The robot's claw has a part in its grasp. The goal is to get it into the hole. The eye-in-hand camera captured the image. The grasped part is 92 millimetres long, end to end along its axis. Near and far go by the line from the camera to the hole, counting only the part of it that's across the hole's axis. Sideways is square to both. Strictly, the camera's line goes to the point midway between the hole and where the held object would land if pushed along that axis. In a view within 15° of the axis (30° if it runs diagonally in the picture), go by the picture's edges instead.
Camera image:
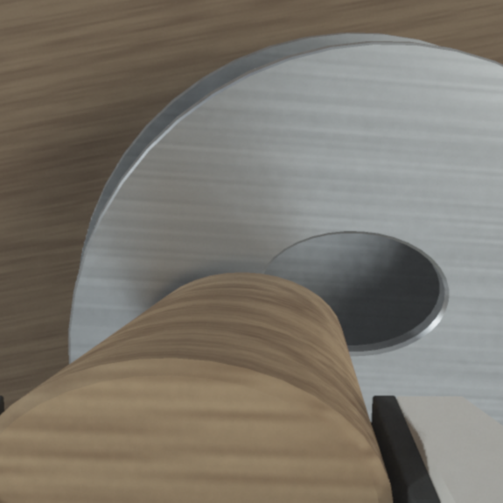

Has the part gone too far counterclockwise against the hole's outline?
Yes

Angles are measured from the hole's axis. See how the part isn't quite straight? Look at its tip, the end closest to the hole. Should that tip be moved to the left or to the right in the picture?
Left

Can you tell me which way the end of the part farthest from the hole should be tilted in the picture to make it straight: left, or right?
Right

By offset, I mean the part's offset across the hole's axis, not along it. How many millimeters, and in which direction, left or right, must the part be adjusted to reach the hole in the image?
22.0 mm, right

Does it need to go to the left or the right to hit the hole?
right

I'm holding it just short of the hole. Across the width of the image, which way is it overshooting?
To the left.

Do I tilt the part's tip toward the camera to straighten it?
Yes.
